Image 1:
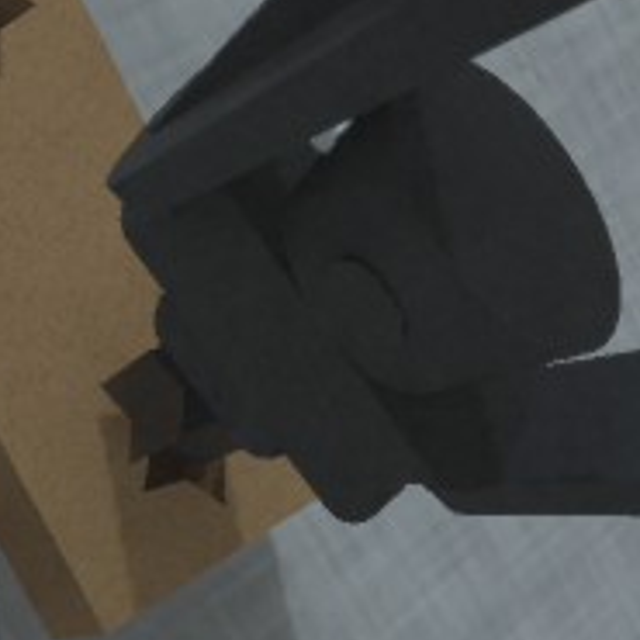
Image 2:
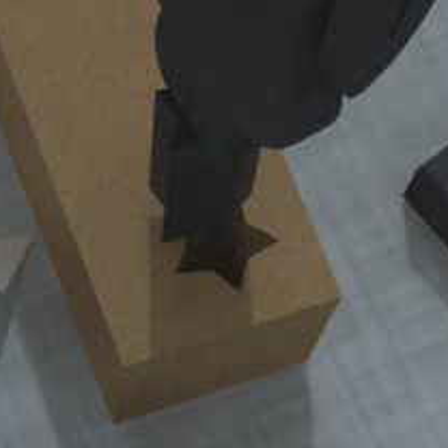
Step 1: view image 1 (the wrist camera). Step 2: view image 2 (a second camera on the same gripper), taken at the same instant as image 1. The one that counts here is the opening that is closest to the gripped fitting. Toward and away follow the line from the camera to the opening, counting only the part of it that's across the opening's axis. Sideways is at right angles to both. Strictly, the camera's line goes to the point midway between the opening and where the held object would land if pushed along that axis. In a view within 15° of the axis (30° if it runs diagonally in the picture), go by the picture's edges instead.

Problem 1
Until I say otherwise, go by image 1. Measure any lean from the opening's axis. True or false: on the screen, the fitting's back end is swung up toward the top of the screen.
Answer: True
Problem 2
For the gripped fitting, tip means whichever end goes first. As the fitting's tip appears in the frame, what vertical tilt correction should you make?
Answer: Tip tilted up
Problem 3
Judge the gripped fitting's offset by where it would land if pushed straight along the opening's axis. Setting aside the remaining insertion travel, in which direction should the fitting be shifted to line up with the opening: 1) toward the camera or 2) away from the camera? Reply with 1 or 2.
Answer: 2
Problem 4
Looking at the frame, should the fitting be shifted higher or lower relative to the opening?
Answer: Lower
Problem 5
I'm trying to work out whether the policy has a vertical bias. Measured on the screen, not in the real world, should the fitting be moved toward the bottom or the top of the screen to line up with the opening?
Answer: Bottom
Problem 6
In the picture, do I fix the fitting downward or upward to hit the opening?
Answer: Fix it downward in the picture.
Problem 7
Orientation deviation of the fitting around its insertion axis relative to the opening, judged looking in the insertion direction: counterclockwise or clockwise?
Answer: counterclockwise
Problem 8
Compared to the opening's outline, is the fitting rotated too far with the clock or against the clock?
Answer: against
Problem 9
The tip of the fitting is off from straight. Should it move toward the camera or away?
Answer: toward
